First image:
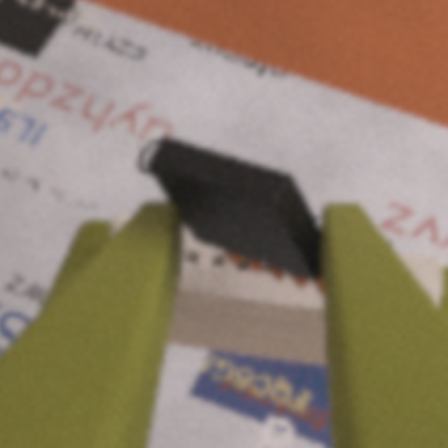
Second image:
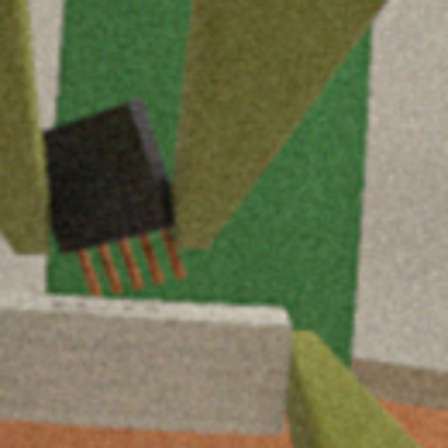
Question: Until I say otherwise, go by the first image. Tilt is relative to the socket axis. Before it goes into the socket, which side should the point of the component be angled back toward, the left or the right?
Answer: It should be angled back toward the left.
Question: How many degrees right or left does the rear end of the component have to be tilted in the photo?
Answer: 22° right.
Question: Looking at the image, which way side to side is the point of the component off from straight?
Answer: Right
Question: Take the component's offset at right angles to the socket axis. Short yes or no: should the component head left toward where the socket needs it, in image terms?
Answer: Yes
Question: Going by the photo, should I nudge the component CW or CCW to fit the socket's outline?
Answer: Nudge it 23° CCW.
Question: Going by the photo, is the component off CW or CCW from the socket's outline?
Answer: It's off 23° CW.
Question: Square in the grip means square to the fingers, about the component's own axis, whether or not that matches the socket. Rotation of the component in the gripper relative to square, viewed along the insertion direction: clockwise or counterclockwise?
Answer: Clockwise
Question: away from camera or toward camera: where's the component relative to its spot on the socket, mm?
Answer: toward camera, 3 mm
